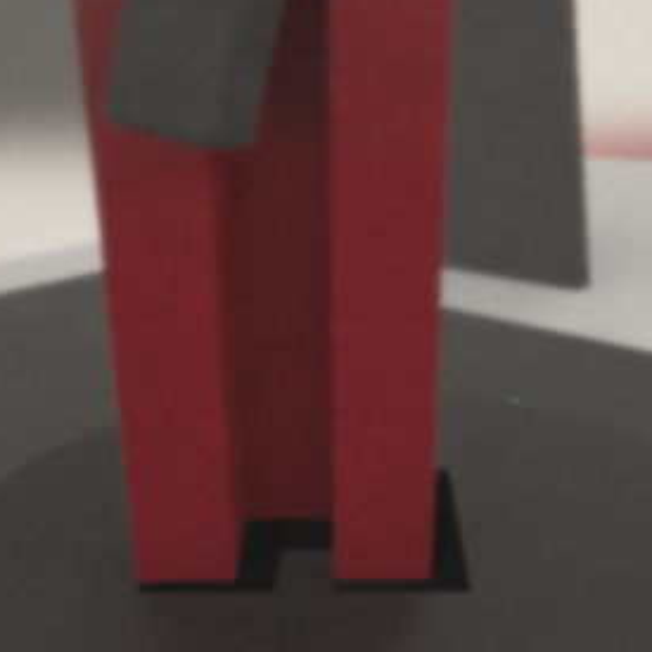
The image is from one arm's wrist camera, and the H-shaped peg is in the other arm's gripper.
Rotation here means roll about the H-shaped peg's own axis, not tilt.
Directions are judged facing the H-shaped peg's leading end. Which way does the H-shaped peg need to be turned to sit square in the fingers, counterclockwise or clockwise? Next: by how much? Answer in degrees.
17 degrees counterclockwise
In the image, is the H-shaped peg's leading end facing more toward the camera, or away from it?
Away
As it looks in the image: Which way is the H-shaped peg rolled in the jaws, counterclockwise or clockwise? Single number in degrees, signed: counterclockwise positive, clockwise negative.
17
